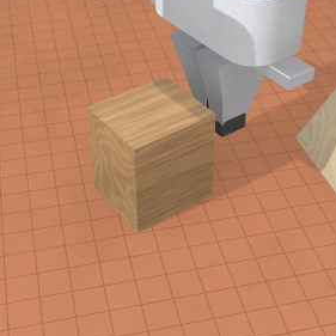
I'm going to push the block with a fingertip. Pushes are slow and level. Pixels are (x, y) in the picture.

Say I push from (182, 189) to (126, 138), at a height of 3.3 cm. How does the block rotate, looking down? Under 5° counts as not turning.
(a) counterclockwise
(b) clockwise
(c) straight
b
